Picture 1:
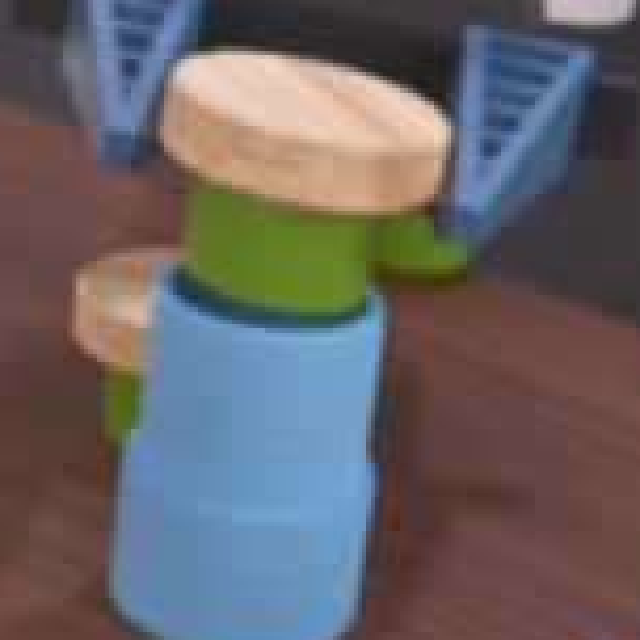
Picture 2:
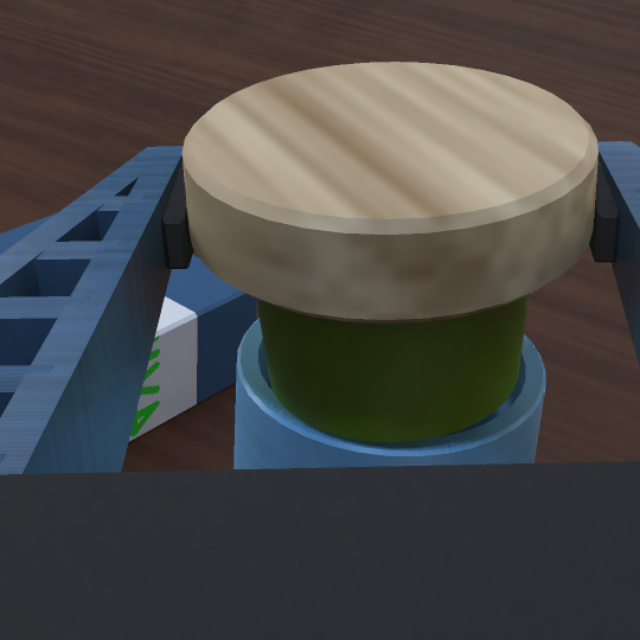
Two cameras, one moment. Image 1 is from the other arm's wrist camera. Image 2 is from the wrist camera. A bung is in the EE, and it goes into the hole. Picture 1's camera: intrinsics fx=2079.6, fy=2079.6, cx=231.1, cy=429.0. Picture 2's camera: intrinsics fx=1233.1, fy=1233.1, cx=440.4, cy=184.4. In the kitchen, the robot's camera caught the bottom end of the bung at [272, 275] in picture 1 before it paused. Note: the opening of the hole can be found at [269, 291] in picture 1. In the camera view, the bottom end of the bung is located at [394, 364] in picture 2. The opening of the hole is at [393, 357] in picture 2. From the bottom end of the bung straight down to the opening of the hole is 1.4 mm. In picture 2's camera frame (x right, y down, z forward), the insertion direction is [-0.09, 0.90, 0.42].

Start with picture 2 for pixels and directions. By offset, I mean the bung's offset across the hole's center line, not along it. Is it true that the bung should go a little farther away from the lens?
Yes
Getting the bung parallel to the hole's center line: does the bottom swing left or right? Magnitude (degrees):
Left, 5°
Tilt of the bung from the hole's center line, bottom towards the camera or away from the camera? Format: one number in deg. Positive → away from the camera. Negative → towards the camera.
1
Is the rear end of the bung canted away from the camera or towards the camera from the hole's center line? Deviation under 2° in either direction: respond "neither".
neither
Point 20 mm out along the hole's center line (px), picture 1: [285, 165]
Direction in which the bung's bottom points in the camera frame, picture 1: [-0.19, 0.89, 0.41]
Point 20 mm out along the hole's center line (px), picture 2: [407, 201]
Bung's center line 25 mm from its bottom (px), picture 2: [391, 161]
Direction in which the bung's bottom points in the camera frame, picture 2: [-0.01, 0.90, 0.43]
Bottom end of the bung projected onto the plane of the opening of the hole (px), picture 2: [393, 375]
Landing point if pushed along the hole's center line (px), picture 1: [271, 283]
